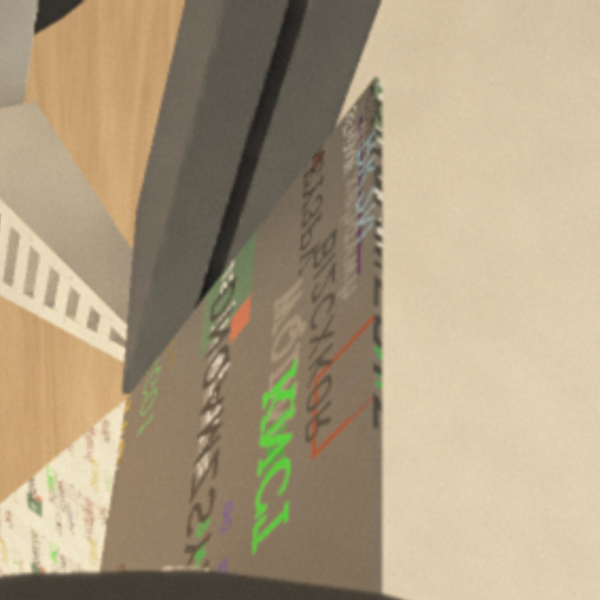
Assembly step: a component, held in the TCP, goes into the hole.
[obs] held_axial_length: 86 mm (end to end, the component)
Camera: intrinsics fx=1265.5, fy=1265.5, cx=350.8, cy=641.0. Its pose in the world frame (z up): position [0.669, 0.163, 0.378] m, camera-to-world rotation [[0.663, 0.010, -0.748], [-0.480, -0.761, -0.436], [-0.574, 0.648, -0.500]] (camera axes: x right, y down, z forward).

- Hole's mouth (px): (250, 157)
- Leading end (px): (237, 259)
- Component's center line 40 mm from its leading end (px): (210, 541)
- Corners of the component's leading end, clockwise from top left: (366, 85), (374, 90), (137, 395), (130, 392)
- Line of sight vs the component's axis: 39.8°
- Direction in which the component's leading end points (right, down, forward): [0.01, -0.83, 0.56]
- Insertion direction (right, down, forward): [-0.04, -0.84, 0.54]
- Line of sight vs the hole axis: 36.2°
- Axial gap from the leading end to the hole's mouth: 9.8 mm
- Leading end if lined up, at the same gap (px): (250, 215)
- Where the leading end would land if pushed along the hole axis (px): (238, 202)

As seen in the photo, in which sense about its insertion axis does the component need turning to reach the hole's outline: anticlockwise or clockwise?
anticlockwise

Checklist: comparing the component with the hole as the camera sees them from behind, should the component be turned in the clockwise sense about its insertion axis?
No

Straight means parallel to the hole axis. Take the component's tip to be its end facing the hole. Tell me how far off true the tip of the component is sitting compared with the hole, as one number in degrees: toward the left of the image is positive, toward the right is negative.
-3.2°

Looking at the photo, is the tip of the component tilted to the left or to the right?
To the right.

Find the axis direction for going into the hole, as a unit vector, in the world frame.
[-0.44, 0.42, -0.79]

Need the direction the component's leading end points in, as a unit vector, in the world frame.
[-0.41, 0.38, -0.82]

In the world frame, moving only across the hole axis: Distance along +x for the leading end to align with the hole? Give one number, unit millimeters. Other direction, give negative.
4.9

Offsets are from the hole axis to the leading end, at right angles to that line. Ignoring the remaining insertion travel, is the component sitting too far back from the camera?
Yes.

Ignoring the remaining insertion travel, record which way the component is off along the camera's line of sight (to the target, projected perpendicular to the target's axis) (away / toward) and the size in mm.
Away, 6.1 mm

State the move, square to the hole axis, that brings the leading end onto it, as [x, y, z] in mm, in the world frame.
[4.9, 3.8, -0.7]

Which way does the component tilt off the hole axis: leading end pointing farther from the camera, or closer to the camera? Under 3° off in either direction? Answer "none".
none

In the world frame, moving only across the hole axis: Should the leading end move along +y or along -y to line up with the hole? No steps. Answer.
+y
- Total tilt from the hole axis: 3.2°
